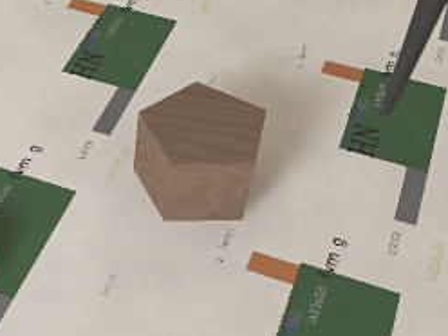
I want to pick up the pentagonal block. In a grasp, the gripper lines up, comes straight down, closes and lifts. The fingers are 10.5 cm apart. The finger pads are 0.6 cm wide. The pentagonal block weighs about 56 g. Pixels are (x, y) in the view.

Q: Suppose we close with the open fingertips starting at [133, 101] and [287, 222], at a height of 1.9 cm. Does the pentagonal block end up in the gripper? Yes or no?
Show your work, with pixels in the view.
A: Way in: clear.
The fingers overlap it by 1.9 cm from their tips.
Width at the pads: 5.7 cm
Once gripped, the pads press on it head-on.
Weight: about 56 g
Center of mass: [200, 154], 0.4 cm horizontally from the middle of where it's gripped
The pads can hold that.
Answer: Yes
